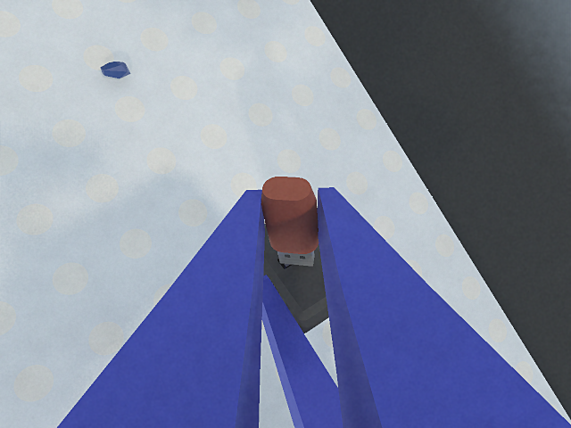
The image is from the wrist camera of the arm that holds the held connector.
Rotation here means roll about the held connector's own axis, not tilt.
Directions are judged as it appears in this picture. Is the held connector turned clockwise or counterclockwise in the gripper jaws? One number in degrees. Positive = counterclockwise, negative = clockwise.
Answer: -11
